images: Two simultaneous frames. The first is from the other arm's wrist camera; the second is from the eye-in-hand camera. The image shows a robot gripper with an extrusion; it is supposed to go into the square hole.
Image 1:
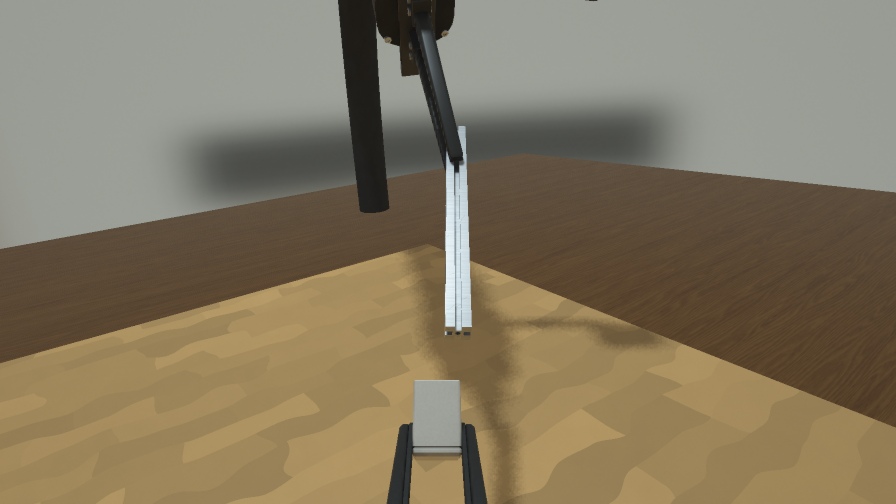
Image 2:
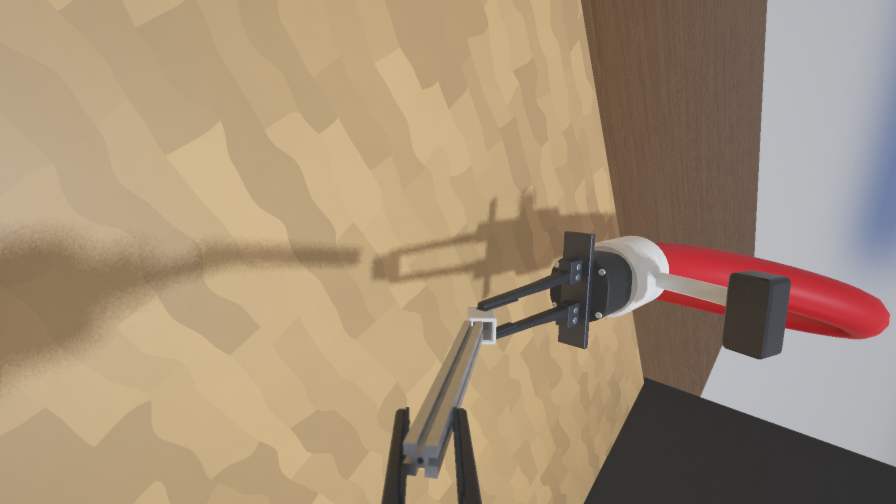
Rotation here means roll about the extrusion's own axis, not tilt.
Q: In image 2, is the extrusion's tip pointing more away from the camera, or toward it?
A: Away
